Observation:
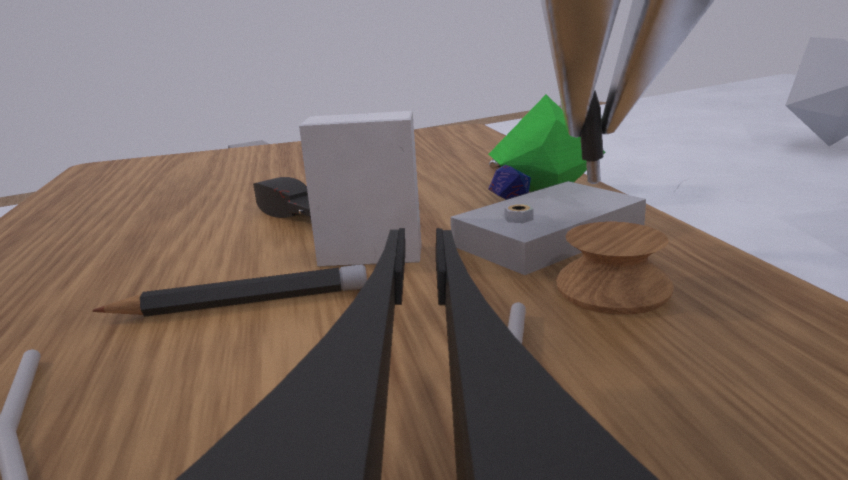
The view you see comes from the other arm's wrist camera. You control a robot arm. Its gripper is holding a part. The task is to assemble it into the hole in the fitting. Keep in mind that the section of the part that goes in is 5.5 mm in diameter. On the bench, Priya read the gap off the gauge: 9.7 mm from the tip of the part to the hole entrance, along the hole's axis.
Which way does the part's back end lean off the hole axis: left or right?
left
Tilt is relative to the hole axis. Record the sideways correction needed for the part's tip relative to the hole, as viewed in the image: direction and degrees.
Left, 6°
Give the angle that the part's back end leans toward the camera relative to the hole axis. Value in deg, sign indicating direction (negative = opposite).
3
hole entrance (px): [518, 207]
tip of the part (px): [594, 182]
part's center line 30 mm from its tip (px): [589, 113]
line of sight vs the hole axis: 72 degrees
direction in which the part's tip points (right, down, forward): [0.17, 0.91, 0.37]
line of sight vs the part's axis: 71 degrees
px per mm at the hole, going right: 2.3
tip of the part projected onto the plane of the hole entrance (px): [593, 204]
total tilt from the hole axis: 6 degrees
